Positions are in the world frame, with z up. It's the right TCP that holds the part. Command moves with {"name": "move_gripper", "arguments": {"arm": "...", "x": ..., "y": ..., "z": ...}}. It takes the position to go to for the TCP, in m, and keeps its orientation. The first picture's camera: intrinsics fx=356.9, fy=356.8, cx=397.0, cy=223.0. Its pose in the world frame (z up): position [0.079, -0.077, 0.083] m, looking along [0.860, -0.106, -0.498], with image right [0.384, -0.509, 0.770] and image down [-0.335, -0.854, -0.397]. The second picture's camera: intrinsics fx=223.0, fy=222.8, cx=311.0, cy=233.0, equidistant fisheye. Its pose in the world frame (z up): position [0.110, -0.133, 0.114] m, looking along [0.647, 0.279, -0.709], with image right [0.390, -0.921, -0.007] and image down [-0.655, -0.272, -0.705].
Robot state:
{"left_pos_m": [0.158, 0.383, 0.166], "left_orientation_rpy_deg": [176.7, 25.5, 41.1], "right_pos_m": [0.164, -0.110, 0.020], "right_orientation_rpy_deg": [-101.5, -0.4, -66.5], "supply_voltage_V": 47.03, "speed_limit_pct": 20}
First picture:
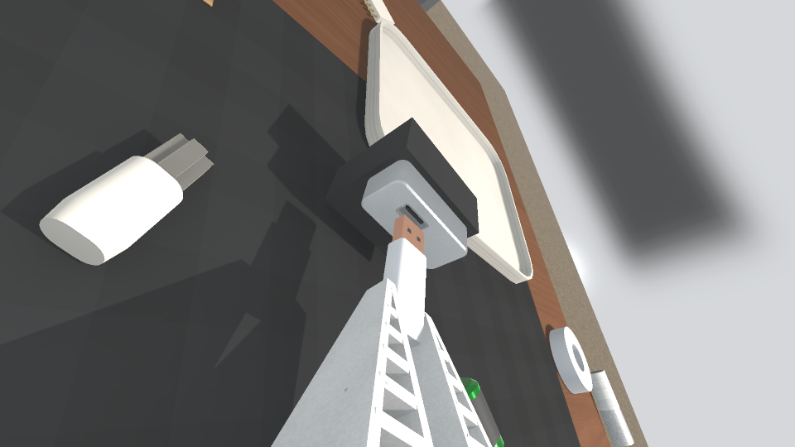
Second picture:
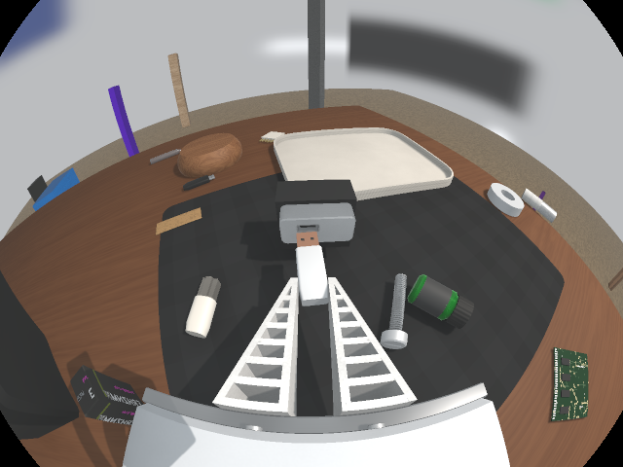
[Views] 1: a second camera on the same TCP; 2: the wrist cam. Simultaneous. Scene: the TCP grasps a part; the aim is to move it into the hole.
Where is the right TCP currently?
[0.164, -0.110, 0.020]
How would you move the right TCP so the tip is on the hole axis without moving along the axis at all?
{"name": "move_gripper", "arguments": {"arm": "right", "x": 0.164, "y": -0.111, "z": 0.020}}
